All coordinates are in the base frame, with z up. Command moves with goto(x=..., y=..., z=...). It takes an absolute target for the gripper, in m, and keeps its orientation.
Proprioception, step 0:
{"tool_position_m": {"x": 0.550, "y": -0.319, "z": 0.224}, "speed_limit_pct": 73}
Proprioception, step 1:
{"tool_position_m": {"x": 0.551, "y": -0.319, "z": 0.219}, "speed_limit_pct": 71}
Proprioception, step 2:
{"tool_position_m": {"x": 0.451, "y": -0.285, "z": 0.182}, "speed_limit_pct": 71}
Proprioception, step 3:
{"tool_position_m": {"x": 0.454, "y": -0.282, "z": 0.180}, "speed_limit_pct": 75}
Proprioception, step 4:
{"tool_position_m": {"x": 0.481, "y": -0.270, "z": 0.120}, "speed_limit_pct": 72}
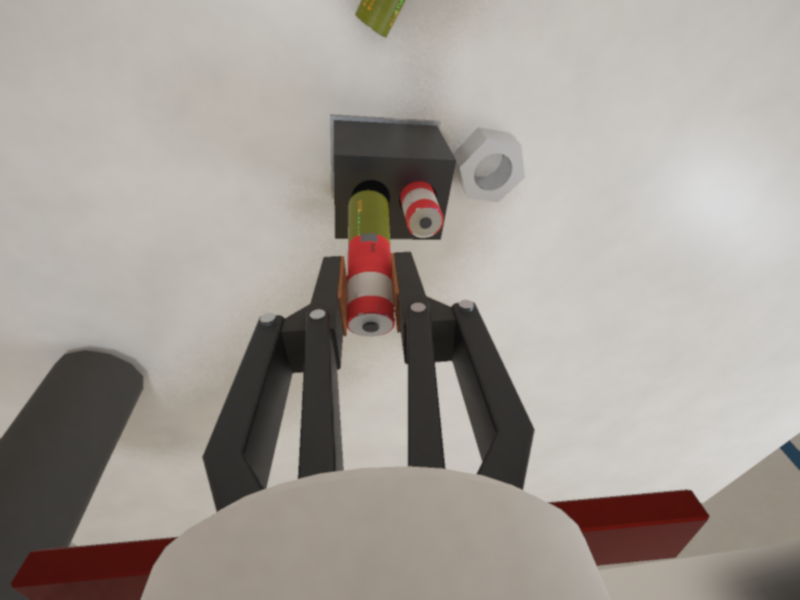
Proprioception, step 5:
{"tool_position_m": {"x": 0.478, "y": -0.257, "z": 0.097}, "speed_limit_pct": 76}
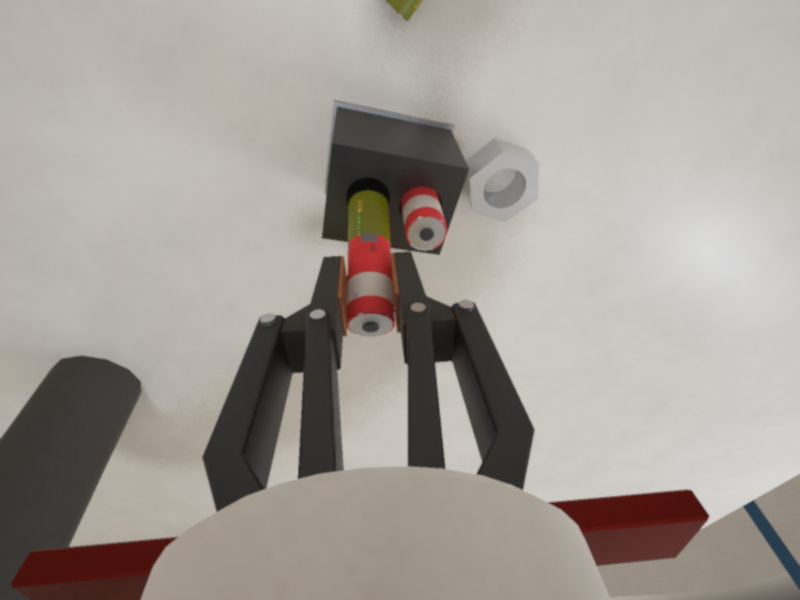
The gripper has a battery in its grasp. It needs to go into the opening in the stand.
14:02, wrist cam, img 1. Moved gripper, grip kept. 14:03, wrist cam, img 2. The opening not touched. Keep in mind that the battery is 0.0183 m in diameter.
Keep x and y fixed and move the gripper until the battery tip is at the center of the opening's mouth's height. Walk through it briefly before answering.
Now at {"x": 0.478, "y": -0.257, "z": 0.097}
Move by {"x": 0.000, "y": 0.000, "z": -0.004}
x: 0.478 + 0.000 = 0.478
y: -0.257 + 0.000 = -0.257
z: 0.097 - 0.004 = 0.093
Answer: goto(x=0.478, y=-0.257, z=0.093)
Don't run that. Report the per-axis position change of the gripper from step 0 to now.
{"x": -0.072, "y": 0.062, "z": -0.127}
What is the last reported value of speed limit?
76%
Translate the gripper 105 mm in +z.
goto(x=0.478, y=-0.257, z=0.202)
